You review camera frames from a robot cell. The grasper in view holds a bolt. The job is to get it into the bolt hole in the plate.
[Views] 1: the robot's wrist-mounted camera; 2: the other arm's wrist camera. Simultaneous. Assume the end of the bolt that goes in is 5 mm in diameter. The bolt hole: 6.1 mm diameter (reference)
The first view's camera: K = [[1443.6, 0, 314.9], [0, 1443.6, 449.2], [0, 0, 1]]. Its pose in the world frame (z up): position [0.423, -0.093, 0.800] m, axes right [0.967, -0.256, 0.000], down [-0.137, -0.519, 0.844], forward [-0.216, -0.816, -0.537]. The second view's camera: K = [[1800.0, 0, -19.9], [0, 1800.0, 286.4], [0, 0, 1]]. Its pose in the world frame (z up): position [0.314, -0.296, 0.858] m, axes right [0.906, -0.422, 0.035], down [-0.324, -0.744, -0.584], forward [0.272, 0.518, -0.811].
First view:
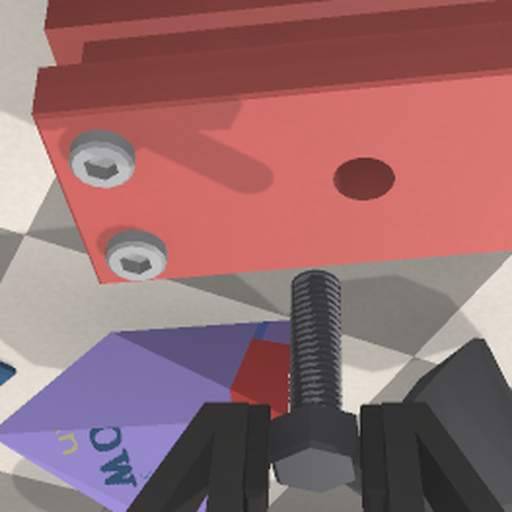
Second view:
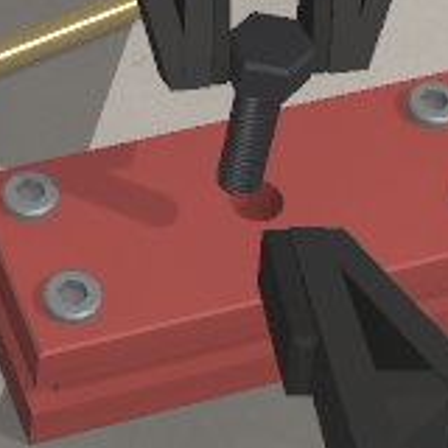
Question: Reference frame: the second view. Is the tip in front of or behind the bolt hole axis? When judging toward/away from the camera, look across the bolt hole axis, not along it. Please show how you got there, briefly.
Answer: The second view: tip at x=238, y=179, bolt hole at x=256, y=200
The first view: tip at x=315, y=284, bolt hole at x=364, y=179
Let g be the gap along the axis, d the offset away from the second view's camera, and s the offset to the right in the second view
s ≈ -2.4 mm
In the second view it looks 1.6 mm out along the axis: 0.64 g + 0.77 d + 0.01 s = 1.6
In the first view it looks 10.0 mm out along the axis: 0.73 g - 0.6 d + 0.32 s = 10.0
Solving: g = 9.8 mm, d = -6.0 mm
=> in front
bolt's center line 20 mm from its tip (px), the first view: x=315, y=457
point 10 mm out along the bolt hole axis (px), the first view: x=365, y=257
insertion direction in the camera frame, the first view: [0.00, -0.84, 0.54]
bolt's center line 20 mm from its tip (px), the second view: x=269, y=50
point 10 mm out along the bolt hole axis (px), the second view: x=271, y=142
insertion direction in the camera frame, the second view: [-0.03, 0.58, 0.81]
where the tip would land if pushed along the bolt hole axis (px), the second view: x=225, y=235
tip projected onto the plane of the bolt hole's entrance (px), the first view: x=315, y=209
